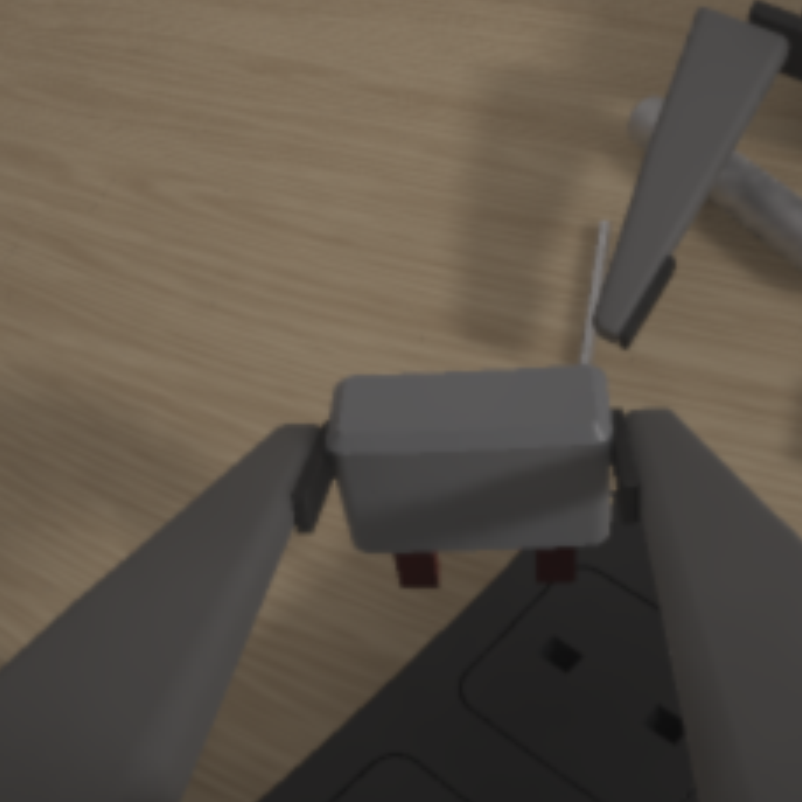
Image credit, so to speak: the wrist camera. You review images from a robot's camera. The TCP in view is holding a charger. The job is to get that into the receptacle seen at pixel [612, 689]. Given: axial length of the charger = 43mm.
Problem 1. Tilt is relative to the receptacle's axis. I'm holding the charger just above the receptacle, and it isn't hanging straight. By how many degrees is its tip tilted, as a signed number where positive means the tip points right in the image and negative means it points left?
-2°
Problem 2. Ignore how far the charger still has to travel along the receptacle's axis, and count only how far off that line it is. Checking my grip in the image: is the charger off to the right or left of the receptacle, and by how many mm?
Left, 18.1 mm
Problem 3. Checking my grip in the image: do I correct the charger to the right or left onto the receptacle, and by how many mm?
Right, 18.1 mm
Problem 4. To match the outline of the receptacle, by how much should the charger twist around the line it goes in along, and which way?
Clockwise, 41°.
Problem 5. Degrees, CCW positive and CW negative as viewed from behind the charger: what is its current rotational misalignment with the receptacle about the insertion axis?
41°
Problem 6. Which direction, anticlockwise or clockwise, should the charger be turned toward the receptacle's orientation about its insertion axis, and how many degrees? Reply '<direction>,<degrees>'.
clockwise,41
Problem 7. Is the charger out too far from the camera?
Yes
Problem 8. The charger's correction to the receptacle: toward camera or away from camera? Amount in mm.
Toward camera, 17.2 mm.
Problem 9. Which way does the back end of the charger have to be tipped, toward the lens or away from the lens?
Toward the lens
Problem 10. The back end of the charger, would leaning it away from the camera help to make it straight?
No
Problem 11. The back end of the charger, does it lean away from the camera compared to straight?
Yes
